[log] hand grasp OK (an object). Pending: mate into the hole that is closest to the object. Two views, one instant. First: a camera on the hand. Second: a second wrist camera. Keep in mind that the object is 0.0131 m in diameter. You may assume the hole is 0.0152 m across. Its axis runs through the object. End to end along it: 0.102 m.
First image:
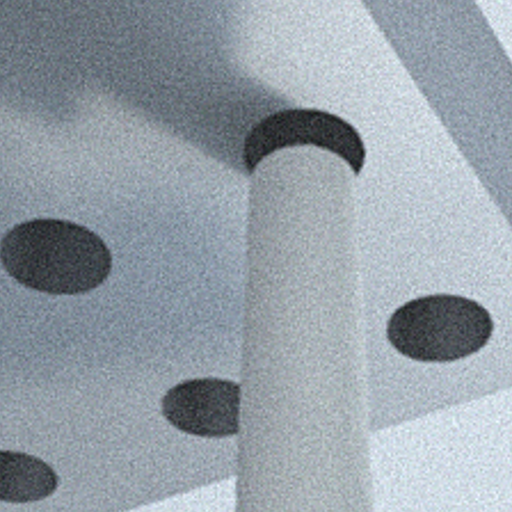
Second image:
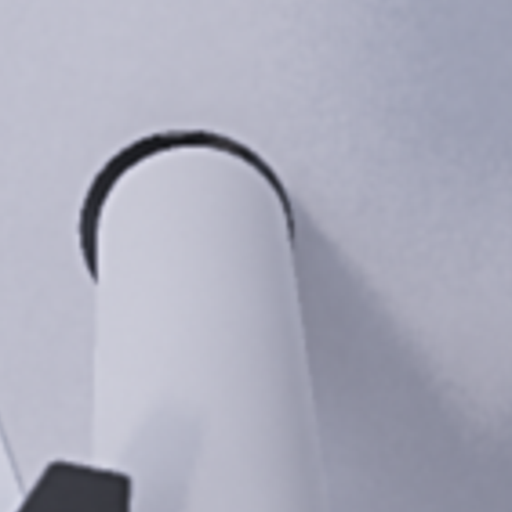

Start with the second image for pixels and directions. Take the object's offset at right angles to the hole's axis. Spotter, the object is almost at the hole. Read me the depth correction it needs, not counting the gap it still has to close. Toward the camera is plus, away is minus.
-1.0 mm
